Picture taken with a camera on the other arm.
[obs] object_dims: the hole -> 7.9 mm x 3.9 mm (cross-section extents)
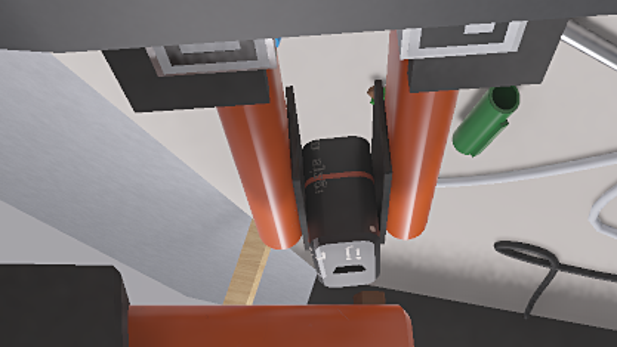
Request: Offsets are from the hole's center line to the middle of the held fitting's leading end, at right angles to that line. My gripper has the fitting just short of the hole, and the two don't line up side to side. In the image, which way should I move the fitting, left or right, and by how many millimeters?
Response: Left, 4.5 mm
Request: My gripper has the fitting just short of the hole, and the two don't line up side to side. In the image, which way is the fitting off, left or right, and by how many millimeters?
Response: Right, 4.5 mm
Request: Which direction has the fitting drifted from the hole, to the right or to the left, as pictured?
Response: It has drifted to the right.
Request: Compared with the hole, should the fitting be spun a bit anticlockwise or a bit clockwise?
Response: anticlockwise
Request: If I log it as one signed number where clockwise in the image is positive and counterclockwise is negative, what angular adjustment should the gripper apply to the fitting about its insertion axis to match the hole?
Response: -20°
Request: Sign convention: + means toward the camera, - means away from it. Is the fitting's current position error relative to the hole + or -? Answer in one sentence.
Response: The error is +.
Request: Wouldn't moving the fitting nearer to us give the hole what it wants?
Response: No
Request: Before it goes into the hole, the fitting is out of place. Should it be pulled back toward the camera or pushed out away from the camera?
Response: Pushed out
